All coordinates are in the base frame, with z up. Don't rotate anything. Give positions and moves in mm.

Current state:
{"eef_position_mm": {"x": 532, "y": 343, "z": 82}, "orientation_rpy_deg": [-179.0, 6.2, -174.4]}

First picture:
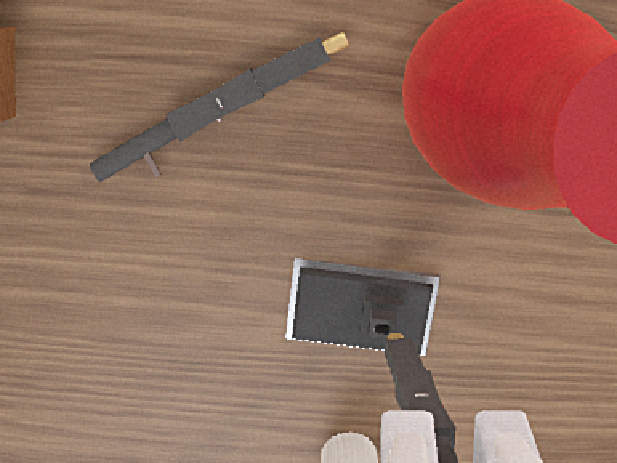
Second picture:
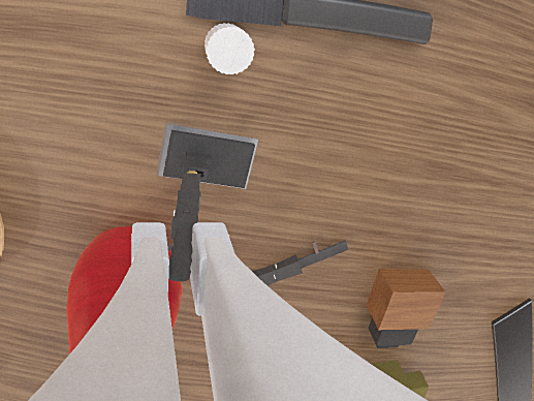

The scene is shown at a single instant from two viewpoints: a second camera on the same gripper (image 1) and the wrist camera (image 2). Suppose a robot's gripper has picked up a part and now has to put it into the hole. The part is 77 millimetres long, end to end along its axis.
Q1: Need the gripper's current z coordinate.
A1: 82 mm
